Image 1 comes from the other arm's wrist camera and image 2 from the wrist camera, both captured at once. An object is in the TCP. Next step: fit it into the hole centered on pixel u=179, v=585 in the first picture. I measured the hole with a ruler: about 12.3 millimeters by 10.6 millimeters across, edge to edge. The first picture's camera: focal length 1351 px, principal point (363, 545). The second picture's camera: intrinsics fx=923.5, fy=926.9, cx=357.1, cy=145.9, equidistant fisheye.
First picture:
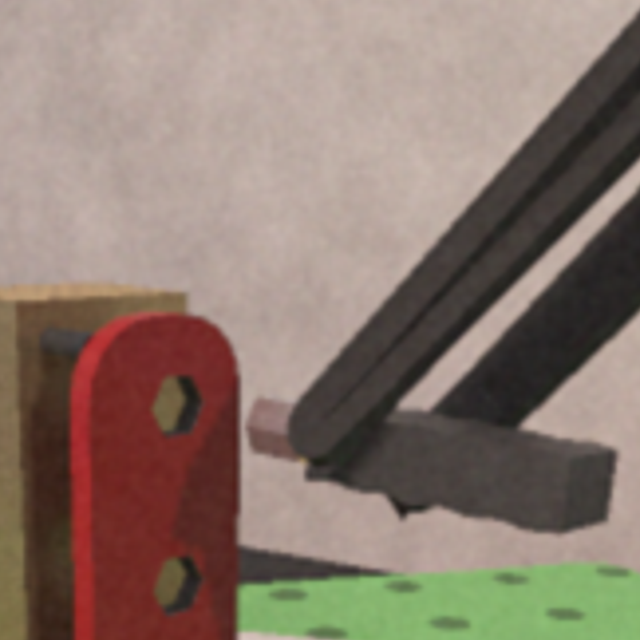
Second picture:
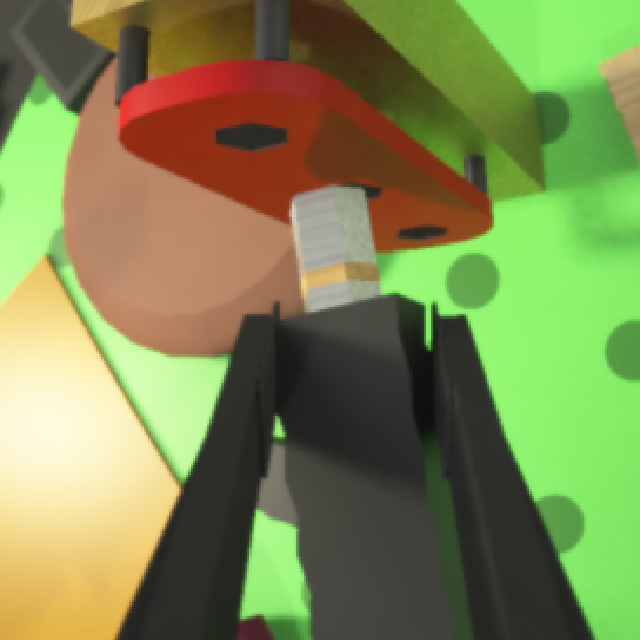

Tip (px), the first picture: (263, 423)
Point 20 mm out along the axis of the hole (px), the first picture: (253, 608)
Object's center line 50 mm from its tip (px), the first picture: (500, 472)
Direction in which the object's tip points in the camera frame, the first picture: [-0.83, -0.21, 0.52]
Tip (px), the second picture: (326, 198)
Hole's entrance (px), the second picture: (351, 193)
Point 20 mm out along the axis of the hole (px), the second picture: (356, 300)
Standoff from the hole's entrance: 10.9 mm
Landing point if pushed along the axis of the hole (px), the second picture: (323, 129)
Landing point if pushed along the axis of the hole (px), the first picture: (222, 415)
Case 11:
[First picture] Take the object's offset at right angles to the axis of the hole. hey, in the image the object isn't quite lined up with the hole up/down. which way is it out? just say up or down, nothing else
up
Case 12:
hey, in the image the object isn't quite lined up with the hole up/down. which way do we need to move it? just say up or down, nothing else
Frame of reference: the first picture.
down
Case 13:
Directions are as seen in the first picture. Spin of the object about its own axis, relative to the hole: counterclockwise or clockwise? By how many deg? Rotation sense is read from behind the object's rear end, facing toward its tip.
Clockwise, 5°
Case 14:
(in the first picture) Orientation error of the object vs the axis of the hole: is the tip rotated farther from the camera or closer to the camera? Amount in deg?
Closer, 7°
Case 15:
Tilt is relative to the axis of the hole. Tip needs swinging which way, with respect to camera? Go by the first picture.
Away from the camera.
